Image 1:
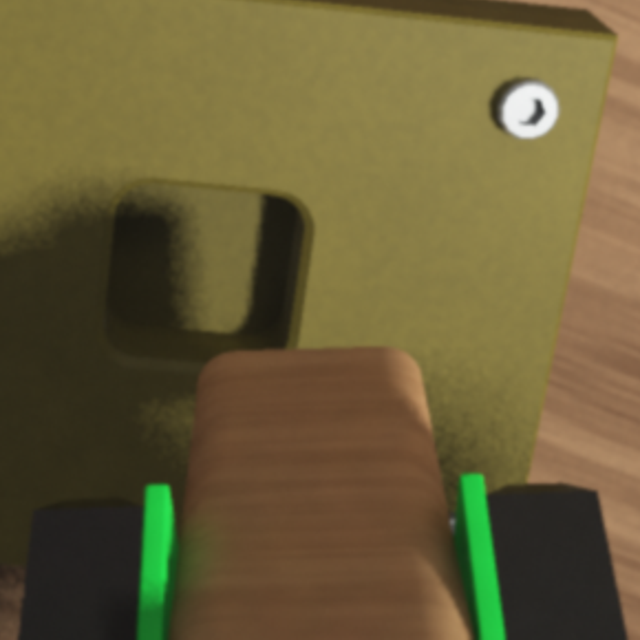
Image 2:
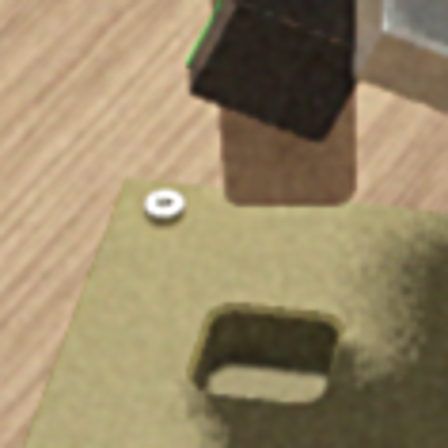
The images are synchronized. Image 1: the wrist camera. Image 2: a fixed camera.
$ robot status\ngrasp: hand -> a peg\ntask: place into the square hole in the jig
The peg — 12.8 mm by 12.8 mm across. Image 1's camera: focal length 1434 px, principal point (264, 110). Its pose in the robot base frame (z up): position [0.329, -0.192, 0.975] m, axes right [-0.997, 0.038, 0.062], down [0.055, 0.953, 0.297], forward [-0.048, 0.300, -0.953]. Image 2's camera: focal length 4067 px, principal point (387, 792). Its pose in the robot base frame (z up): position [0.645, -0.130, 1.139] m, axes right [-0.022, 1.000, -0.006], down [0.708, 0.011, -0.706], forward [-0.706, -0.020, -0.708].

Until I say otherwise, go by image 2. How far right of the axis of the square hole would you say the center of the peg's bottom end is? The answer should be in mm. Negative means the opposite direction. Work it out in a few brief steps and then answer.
Tip at (290, 163), square hole at (266, 351)
Gap along the axis ≈ 18.6 mm
Pushed straight in, it lands at (295, 315)
Its miss has a component of 30.2 px right
Scale that way ≈ 10.01 px/mm
Offset = 30.2 / 10.01 = 3.0 mm
So: 3.0
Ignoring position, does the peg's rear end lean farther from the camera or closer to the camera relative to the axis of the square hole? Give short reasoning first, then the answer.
If it were straight, the peg would be seen about 54° from end-on
It's seen about 50° from end-on
Its rear end leans 54 - 50 = 4° closer to the camera, so its tip points farther from the camera
So: Closer
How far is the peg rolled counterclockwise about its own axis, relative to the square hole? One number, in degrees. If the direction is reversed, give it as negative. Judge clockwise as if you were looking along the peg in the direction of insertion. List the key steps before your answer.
Across its tip, its midline runs from (224, 163) to (356, 162)
Matched to the square hole, that would run from (226, 155) to (355, 170)
So it's rolled about 10° counterclockwise
So: 10
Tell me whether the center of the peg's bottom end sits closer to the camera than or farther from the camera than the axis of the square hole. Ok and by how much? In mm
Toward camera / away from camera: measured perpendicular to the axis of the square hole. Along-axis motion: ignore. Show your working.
Image 2: tip at (290, 163), square hole at (266, 351)
Image 1: tip at (312, 449), square hole at (203, 280)
Let g be the gap along the axis, d the offset away from image 2's camera, and s the offset to the right in image 2
s ≈ 3.0 mm
In image 2 it looks 18.0 mm out along the axis: 0.78 g + 0.63 d = 18.0
In image 1 it looks 5.7 mm across the axis (right is positive): 1.0 d + 0.06 s = 5.7
Solving: g = 18.6 mm, d = 5.5 mm
So: Farther, 5.5 mm
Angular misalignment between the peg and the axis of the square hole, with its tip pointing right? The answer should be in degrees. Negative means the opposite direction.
1
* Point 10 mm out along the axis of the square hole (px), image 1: (207, 346)
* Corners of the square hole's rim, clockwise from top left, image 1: (118, 183), (309, 201), (285, 373), (100, 357)
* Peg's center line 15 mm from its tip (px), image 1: (318, 611)
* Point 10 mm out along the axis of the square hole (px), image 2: (263, 270)
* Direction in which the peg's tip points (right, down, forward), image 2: [0.02, 0.65, 0.76]
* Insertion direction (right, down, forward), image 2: [0.01, 0.71, 0.71]
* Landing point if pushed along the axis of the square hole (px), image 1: (287, 310)
